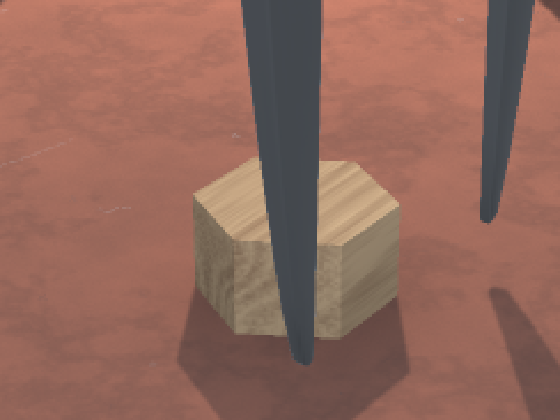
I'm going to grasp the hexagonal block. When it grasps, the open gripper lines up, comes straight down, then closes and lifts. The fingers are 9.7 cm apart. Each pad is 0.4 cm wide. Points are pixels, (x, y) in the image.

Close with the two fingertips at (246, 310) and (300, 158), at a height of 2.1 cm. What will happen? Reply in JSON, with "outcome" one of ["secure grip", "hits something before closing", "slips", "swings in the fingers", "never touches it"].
{"outcome": "secure grip"}
